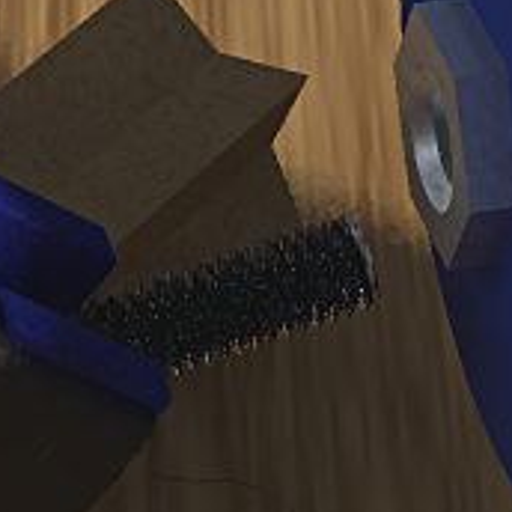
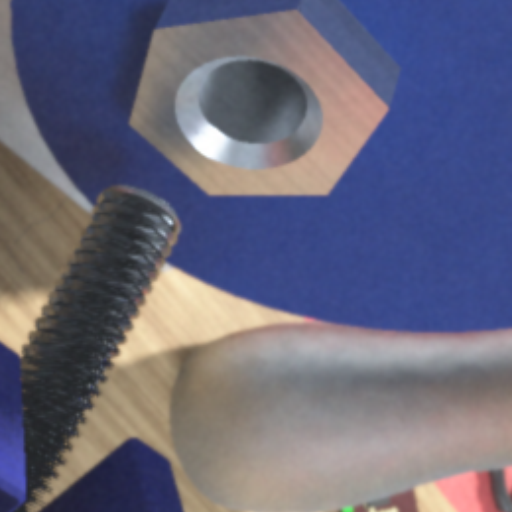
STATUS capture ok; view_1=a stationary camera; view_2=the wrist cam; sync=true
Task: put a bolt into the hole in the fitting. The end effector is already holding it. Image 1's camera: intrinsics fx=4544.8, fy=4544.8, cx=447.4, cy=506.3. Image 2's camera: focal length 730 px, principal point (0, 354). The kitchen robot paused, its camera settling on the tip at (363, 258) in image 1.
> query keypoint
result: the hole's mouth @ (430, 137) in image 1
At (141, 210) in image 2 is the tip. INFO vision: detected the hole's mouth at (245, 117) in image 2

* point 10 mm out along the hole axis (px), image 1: (329, 153)
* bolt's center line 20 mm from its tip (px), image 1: (168, 325)
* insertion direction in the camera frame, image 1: [0.96, -0.16, 0.24]
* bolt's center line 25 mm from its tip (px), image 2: (41, 408)
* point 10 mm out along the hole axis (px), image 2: (215, 192)
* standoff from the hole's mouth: 6.5 mm
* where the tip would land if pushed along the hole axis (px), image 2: (160, 166)
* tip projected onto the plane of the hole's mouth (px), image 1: (428, 248)
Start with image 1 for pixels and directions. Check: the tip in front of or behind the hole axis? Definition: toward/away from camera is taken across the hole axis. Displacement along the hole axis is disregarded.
behind
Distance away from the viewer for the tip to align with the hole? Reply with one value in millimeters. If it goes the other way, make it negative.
-7.5
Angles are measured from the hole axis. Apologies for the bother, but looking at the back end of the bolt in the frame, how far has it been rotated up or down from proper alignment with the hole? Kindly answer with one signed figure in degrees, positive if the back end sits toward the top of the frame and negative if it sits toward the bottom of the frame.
-10°
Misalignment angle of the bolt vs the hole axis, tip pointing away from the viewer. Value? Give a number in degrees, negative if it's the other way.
-4
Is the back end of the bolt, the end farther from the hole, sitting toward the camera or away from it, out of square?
Away from it
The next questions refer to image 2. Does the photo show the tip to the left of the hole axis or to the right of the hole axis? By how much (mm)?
left, 6.2 mm
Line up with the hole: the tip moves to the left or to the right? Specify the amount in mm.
right, 6.2 mm
